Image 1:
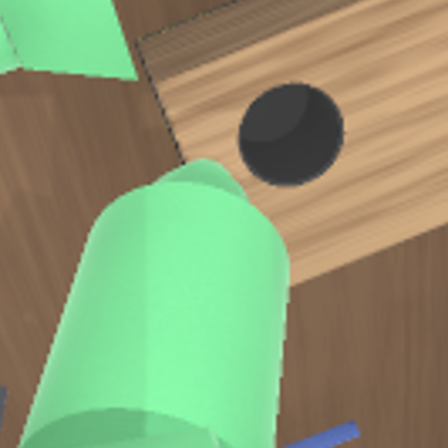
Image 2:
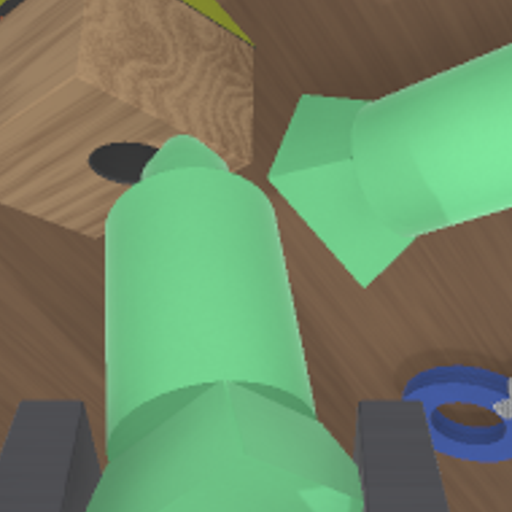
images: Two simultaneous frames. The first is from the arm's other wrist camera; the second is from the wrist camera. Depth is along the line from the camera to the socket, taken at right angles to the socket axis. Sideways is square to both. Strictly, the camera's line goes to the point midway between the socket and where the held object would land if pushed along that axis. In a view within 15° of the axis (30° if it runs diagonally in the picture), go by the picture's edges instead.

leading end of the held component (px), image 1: (205, 178)
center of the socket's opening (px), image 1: (291, 135)
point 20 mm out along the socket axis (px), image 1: (324, 179)
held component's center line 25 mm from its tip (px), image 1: (183, 283)
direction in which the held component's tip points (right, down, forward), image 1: [0.12, -0.59, 0.80]
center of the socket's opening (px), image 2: (132, 164)
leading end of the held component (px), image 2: (182, 150)
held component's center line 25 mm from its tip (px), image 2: (193, 248)
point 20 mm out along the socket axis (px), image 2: (124, 259)
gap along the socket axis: 2.9 mm
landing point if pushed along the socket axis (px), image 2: (183, 136)
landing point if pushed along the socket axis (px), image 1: (202, 172)
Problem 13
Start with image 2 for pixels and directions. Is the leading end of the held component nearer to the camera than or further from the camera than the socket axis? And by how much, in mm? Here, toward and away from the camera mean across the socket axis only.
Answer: nearer, 11.9 mm
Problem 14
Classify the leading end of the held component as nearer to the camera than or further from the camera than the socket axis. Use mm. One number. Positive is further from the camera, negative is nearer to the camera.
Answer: -11.9
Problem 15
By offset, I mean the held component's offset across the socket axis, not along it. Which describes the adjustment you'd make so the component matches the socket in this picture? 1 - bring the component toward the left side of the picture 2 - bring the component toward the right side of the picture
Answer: 1
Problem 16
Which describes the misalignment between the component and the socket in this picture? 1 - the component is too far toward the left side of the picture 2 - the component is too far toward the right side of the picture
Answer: 2
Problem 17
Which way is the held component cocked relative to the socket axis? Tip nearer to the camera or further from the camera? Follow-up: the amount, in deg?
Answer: further, 21°
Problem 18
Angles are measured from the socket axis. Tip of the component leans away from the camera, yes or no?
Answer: Yes
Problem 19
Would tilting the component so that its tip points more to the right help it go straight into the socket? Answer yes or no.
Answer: yes
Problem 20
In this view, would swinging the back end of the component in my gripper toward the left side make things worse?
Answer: No
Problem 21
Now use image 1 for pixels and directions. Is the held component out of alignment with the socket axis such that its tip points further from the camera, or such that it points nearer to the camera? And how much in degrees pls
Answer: nearer, 5°
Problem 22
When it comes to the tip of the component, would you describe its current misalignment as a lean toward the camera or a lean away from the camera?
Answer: Toward
